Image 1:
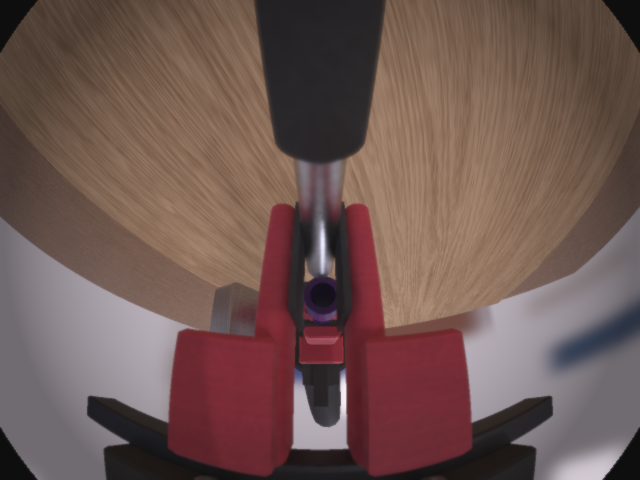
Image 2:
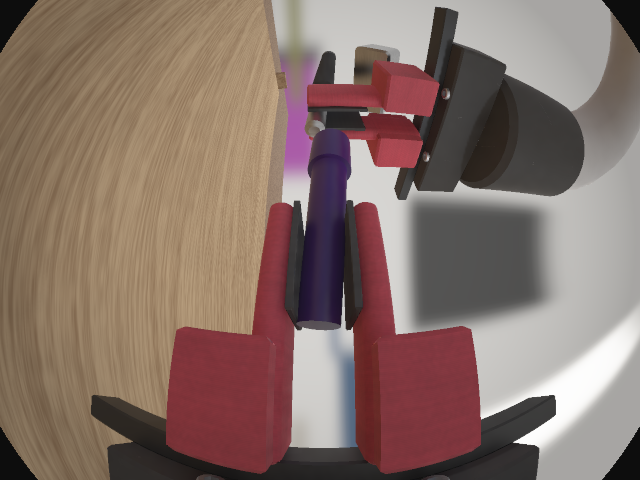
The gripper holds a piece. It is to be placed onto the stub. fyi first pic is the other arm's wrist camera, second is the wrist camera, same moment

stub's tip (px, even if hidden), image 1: (319, 268)
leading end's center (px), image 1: (322, 294)
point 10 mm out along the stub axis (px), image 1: (319, 278)
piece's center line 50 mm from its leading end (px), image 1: (321, 318)
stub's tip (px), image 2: (314, 131)
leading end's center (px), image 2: (331, 144)
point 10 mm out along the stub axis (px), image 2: (311, 145)
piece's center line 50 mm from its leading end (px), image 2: (322, 278)
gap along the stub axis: 0.0074 m
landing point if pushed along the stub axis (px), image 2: (331, 133)
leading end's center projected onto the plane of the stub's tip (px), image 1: (323, 288)
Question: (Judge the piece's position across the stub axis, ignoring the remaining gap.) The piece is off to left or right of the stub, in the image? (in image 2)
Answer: Right
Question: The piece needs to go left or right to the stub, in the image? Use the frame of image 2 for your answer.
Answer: Left
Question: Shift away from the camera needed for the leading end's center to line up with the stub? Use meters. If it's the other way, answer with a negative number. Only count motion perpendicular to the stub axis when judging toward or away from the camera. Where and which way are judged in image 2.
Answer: -0.0003
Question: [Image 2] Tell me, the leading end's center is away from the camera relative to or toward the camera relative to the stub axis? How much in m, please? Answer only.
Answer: away, 0.0003 m
